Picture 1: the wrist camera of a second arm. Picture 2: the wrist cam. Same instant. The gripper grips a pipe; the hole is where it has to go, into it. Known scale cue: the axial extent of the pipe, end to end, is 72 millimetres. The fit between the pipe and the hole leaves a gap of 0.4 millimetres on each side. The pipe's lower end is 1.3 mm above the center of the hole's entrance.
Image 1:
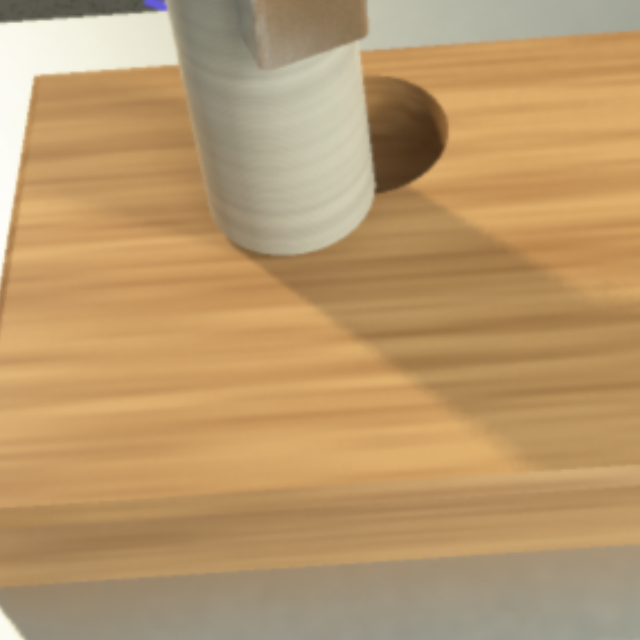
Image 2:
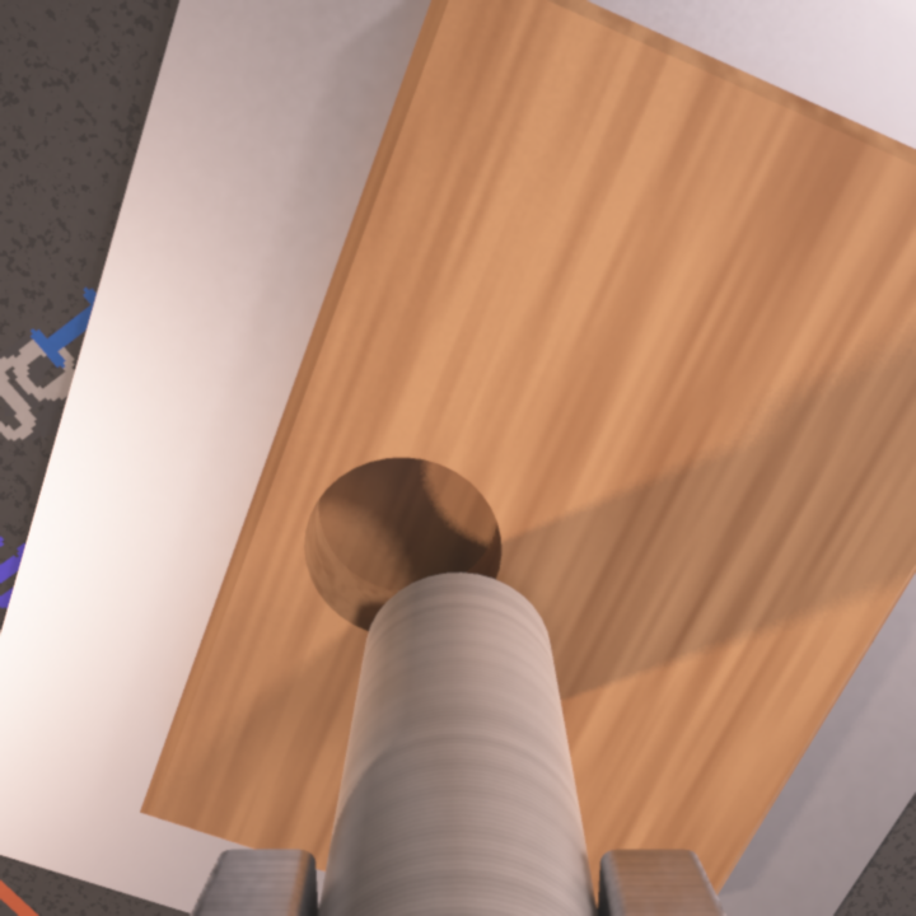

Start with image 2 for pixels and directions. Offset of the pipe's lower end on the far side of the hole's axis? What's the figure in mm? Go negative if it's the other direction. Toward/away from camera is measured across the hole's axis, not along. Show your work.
Image 2: tip at [458, 657], hole at [403, 550]
Image 1: tip at [291, 191], hole at [365, 133]
Let g be the gap along the axis, d the offset away from image 2's camera, and s the offset to the right in image 2
s ≈ 7.7 mm
In image 2 it looks 12.6 mm out along the axis: 0.42 g + 0.91 d - 0.07 s = 12.6
In image 1 it looks -7.0 mm out along the axis: 0.7 g - 0.19 d - 0.69 s = -7.0
Solving: g = 1.3 mm, d = 13.8 mm
Final answer: 13.8
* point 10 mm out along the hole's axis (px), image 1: [360, 85]
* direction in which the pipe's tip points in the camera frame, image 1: [0.07, 0.73, 0.68]
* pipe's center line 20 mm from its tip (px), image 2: [458, 752]
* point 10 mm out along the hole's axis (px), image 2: [398, 586]
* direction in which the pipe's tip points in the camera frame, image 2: [0.00, -0.33, 0.95]
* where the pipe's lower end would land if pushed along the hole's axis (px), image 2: [458, 651]
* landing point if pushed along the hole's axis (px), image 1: [292, 197]

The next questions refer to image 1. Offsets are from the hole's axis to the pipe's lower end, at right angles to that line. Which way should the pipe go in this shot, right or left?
It should go right.
